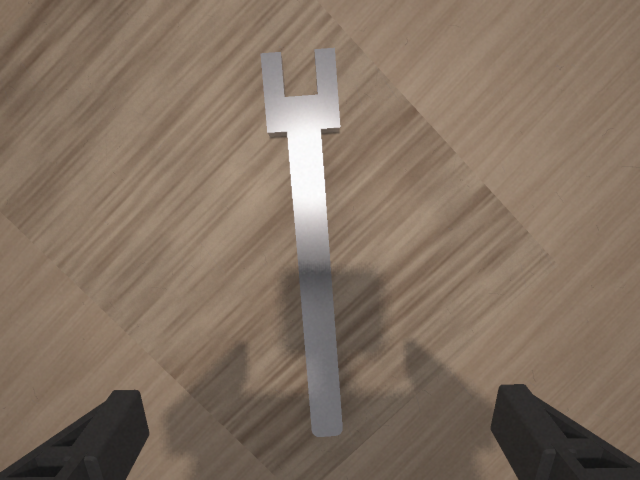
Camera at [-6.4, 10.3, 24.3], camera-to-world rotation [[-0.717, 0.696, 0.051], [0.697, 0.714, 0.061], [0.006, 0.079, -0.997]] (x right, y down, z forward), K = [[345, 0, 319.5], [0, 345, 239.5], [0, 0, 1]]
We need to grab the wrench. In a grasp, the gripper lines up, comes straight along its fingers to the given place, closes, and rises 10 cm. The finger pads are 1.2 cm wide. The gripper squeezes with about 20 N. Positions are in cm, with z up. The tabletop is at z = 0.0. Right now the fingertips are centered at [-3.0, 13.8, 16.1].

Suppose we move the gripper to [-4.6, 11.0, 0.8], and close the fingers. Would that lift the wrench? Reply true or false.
true

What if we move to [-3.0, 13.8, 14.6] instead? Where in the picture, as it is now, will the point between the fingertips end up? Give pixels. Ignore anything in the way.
[319, 379]

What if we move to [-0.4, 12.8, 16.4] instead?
[212, 460]

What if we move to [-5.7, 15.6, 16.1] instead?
[450, 384]

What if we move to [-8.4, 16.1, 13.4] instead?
[488, 296]
